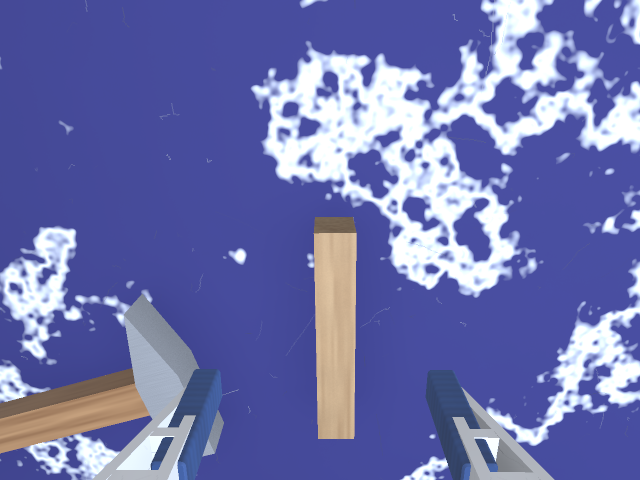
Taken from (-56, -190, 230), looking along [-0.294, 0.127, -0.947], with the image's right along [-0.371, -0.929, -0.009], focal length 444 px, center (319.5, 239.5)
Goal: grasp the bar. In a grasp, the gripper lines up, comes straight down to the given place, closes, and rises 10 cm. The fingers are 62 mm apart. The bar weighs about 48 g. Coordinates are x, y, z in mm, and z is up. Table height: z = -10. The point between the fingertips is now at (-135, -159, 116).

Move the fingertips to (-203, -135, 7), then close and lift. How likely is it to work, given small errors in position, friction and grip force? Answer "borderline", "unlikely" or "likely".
likely

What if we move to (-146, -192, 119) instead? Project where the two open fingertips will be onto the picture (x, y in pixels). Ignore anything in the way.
(337, 384) and (547, 385)

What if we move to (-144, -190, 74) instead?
(327, 310) and (485, 310)

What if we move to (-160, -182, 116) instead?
(325, 424) and (523, 425)
